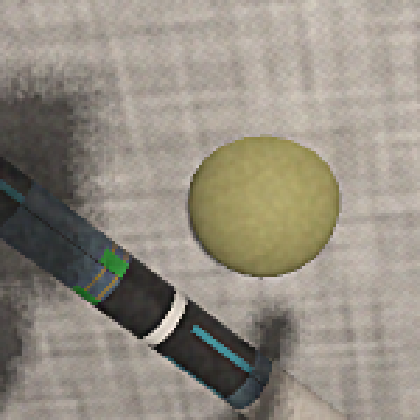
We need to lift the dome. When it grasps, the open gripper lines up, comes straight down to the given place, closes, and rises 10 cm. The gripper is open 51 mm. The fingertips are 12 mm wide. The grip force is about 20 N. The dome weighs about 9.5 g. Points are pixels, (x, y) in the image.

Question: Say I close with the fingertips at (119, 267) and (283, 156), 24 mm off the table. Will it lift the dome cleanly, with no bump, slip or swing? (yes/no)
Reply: no
